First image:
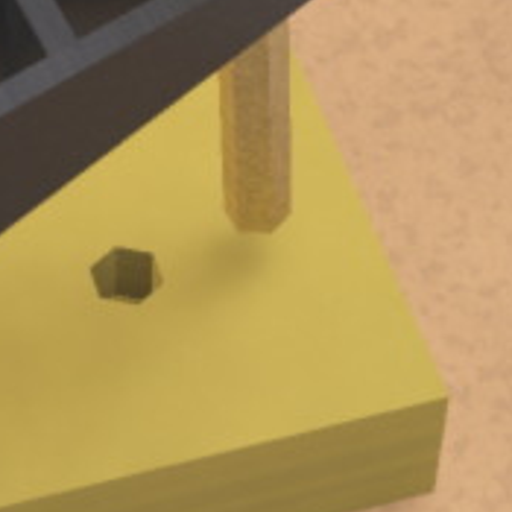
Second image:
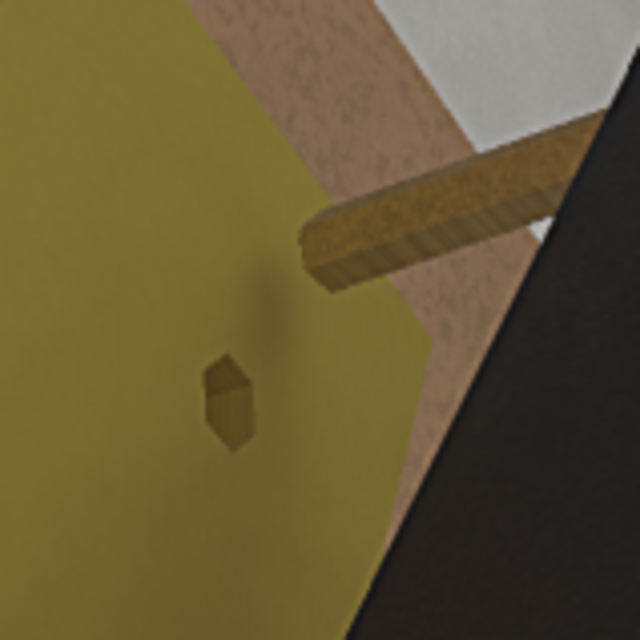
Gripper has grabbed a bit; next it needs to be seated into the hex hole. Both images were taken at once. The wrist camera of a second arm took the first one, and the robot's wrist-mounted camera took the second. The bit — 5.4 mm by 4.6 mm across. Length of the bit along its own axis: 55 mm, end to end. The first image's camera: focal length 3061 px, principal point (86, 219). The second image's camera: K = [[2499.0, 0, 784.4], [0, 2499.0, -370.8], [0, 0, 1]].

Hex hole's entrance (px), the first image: (126, 275)
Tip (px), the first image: (257, 213)
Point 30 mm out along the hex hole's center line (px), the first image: (131, 19)
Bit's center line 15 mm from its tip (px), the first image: (254, 78)
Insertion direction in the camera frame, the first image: [0.00, 0.62, 0.78]
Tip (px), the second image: (320, 253)
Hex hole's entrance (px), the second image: (229, 402)
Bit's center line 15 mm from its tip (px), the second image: (514, 185)
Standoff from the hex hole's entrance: 3.8 mm
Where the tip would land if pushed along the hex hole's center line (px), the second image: (270, 268)
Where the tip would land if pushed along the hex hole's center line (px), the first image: (255, 243)
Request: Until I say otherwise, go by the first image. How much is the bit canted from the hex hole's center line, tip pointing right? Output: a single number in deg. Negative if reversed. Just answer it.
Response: 4
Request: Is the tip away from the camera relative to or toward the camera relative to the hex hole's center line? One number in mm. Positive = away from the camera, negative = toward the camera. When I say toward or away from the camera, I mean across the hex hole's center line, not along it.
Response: 3.8
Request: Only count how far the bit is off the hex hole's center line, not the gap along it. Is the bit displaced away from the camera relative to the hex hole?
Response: Yes
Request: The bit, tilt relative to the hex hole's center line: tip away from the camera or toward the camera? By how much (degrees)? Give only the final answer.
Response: Toward, 4°
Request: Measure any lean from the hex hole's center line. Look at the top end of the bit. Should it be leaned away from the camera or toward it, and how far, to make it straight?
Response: Toward the camera, 4 degrees
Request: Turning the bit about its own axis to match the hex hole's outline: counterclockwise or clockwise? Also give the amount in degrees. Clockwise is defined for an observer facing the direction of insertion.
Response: Clockwise, 7°
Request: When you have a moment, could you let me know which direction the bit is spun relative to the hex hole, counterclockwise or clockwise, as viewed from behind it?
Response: Counterclockwise
